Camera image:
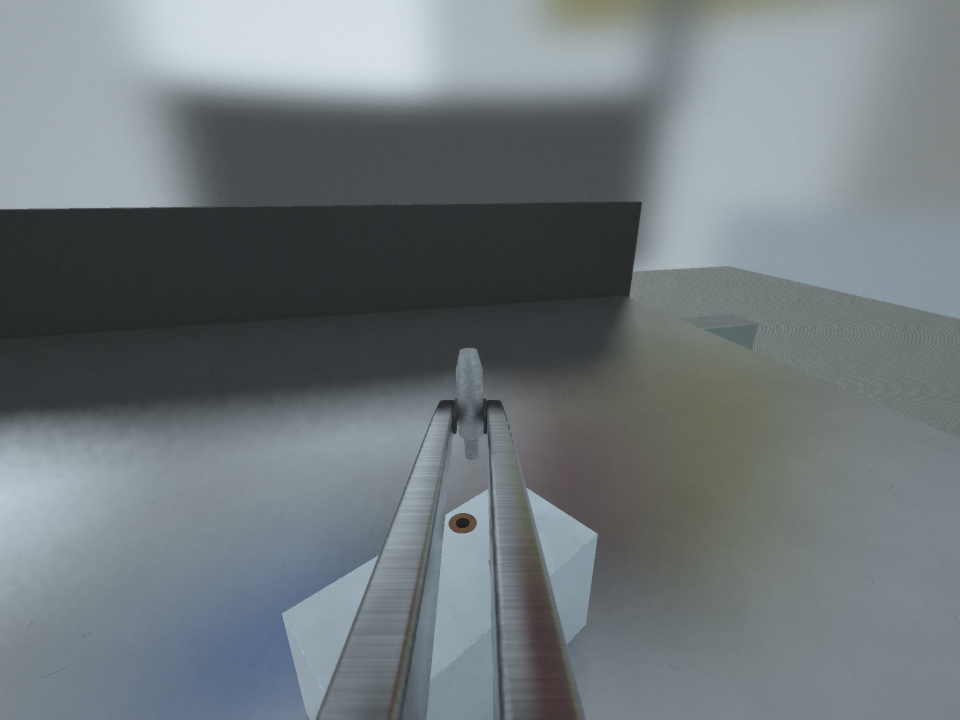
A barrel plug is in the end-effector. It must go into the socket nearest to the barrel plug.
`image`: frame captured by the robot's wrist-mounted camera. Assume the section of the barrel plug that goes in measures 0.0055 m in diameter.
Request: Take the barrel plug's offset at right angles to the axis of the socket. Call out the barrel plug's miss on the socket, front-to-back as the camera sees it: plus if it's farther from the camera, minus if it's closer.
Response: +2 mm
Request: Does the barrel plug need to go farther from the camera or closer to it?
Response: Closer to the camera, by 2 mm.
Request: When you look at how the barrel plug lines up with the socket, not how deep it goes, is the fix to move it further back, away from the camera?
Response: No
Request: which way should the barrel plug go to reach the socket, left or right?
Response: left
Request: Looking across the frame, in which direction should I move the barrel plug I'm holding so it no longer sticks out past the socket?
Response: To the left.
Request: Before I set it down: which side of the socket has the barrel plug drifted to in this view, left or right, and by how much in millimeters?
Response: Right, 4 millimeters
